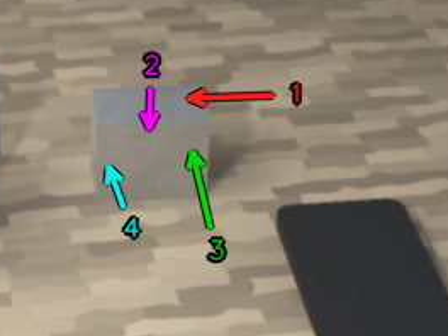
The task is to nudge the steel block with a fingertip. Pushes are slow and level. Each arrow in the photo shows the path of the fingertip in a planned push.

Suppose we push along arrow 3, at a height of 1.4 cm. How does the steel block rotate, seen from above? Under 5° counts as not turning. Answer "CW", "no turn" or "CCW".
CCW

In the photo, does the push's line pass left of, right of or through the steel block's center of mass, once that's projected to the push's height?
Right of it

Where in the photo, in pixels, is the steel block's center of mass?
(148, 143)

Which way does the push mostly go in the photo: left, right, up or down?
up

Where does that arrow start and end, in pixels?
From (210, 227) to (192, 152)
